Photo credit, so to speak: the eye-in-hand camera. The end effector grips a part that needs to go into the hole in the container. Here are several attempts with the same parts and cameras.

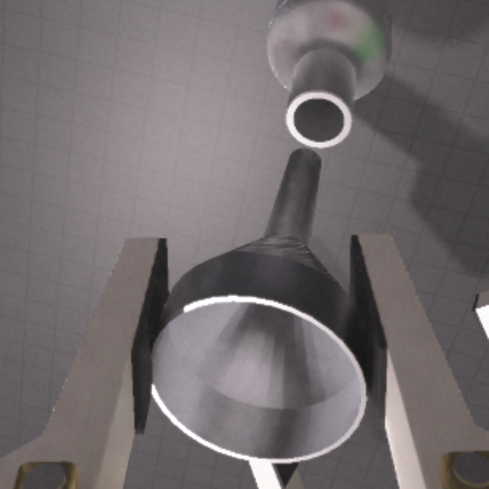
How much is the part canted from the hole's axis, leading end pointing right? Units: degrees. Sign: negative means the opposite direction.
2.5
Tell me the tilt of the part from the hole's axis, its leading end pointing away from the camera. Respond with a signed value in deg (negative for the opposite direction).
1.3

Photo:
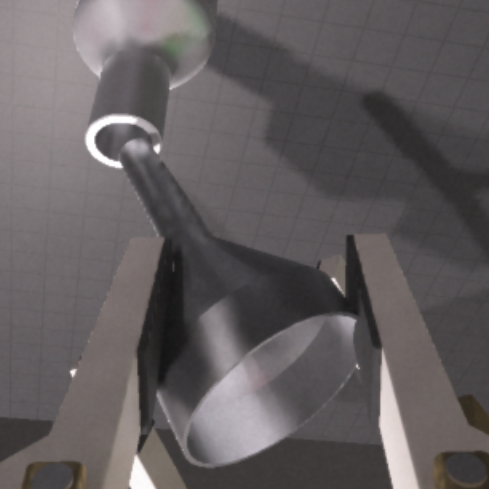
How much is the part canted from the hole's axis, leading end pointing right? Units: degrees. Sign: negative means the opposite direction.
-28.5

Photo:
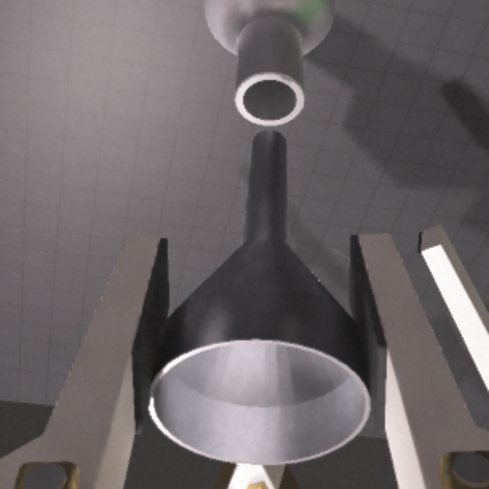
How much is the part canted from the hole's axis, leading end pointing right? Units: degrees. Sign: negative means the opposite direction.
1.5
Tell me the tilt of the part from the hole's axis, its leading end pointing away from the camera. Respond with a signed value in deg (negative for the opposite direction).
2.2

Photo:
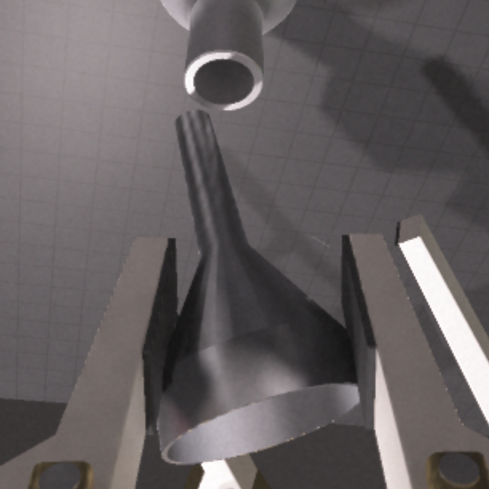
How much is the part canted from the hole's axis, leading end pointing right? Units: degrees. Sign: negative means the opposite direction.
-15.6
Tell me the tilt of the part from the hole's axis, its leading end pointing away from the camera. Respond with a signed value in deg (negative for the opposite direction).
-11.6
